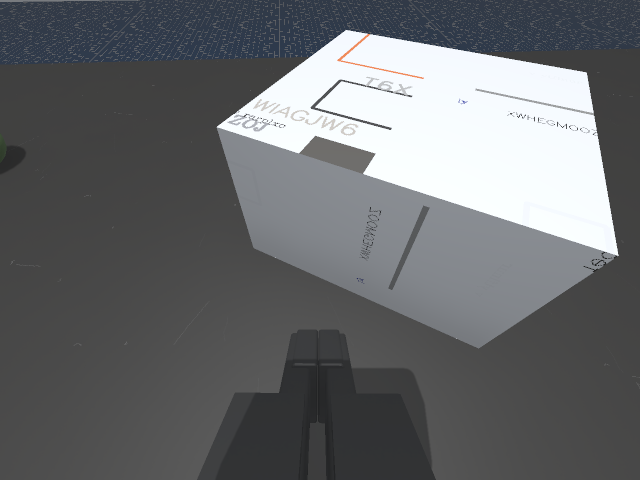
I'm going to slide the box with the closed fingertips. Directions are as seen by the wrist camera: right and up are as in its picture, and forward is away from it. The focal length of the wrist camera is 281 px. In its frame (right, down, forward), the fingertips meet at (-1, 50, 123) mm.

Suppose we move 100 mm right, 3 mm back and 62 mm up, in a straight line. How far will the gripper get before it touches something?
About 42 mm

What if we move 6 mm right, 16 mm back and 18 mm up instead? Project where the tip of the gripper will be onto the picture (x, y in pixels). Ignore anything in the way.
(333, 322)
